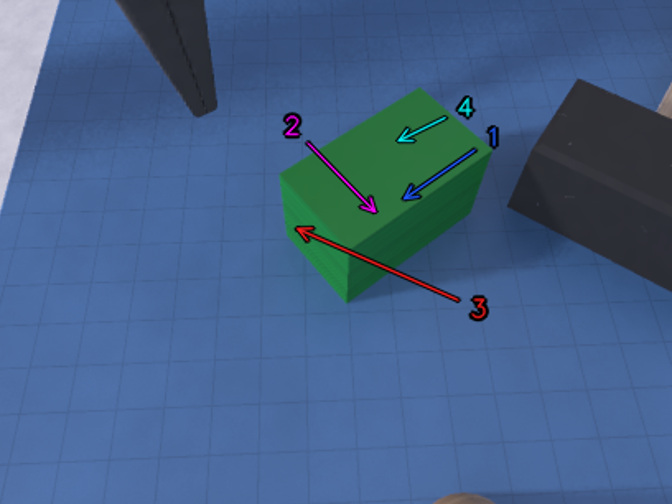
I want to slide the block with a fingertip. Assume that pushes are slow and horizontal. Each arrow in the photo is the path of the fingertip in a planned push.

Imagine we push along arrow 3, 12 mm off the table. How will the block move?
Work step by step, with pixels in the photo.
The push goes from [458, 300] to [297, 229].
In the photo, it goes mostly left.
The center of mass is at [383, 195]. Projected to the push's height, it's at [381, 211].
The push's line passes below the center of mass.
Pushing left, below the center of mass, turns it clockwise.
Answer: It slides, and turns clockwise by about 45° (seen from above).
